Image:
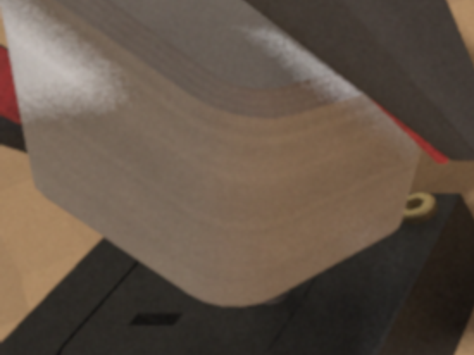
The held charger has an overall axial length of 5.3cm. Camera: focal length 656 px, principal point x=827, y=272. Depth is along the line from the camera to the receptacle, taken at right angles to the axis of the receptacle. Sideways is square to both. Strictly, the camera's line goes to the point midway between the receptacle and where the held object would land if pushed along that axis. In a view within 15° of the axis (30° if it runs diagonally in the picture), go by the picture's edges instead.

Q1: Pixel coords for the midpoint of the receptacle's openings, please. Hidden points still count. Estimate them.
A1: x=211, y=288
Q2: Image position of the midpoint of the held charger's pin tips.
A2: x=237, y=272
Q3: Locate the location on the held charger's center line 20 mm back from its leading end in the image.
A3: x=243, y=185
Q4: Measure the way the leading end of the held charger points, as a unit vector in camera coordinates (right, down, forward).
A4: [-0.55, 0.63, 0.56]
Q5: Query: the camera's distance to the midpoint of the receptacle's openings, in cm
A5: 14.9 cm
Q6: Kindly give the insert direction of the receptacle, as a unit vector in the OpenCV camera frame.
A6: [-0.01, 0.65, 0.76]
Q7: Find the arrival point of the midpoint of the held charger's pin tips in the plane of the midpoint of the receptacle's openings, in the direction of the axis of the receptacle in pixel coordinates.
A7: x=253, y=287
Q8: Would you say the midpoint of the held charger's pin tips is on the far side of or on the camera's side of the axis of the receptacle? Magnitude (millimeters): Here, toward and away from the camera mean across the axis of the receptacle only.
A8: 5.4 mm to the camera's side
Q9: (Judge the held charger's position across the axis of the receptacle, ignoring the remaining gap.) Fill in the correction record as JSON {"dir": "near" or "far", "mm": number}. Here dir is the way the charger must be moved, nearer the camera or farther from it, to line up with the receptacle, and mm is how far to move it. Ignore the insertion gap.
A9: {"dir": "far", "mm": 5.4}
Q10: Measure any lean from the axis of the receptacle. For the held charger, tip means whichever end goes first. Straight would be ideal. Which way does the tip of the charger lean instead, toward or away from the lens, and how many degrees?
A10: Away from the lens, 24°
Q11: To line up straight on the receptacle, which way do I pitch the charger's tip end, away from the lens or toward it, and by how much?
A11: Toward the lens, 24°
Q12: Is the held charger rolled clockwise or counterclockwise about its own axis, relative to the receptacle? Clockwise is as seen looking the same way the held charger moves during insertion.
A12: clockwise
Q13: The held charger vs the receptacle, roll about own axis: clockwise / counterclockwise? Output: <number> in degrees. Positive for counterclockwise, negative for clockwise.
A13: -22
